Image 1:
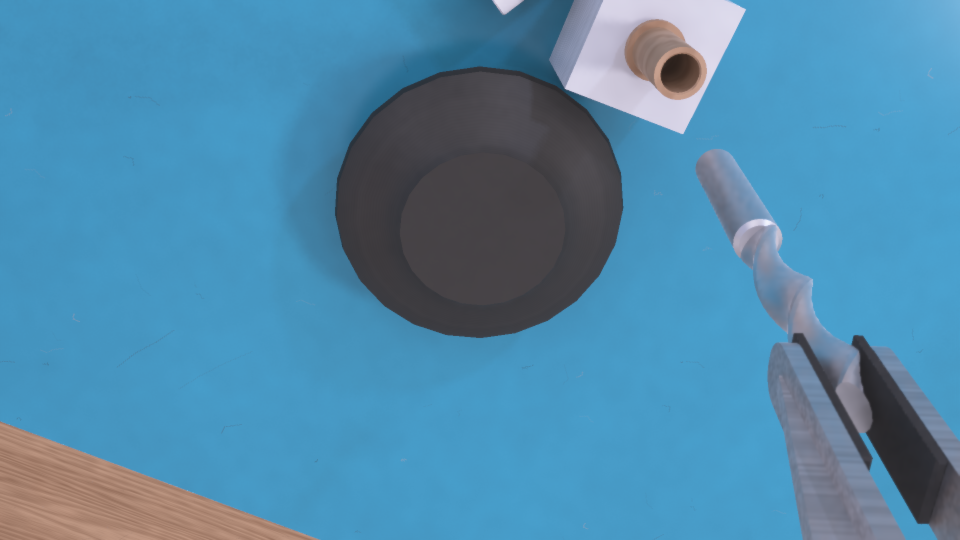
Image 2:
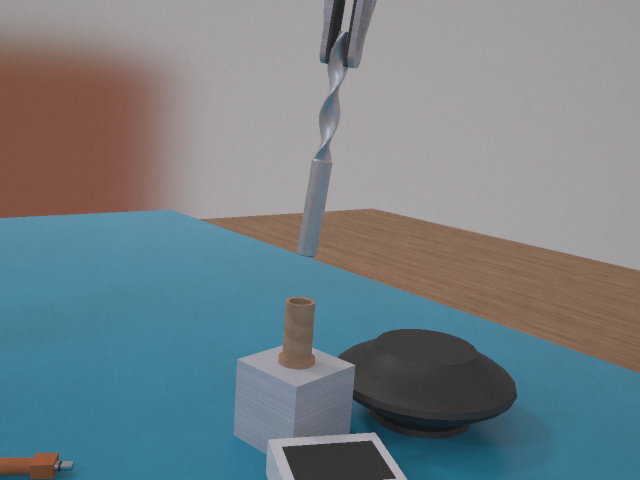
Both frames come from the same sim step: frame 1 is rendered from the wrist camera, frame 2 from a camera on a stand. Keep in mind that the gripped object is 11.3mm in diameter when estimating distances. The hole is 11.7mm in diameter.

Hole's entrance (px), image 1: (680, 73)
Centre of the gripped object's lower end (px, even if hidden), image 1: (714, 166)
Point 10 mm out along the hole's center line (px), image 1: (689, 81)
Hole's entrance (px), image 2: (300, 301)
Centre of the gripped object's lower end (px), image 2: (306, 255)
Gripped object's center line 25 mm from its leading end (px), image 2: (313, 211)
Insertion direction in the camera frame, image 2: [-0.07, 0.98, 0.20]
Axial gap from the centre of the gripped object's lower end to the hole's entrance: 20.0 mm
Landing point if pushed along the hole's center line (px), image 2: (304, 289)
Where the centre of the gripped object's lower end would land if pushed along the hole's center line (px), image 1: (695, 145)
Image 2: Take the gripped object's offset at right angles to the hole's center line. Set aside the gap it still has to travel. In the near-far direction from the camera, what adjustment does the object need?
Move it nearer the camera.
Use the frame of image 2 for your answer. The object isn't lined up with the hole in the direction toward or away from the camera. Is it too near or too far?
Too far
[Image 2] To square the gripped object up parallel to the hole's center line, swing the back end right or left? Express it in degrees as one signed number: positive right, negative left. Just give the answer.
-5.4
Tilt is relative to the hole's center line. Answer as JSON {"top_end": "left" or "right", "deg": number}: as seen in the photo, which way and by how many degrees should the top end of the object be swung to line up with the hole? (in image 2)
{"top_end": "left", "deg": 5.4}
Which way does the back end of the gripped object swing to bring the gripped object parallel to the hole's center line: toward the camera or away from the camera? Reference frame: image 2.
Away
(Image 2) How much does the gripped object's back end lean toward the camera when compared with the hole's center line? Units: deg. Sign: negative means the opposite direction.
2.1
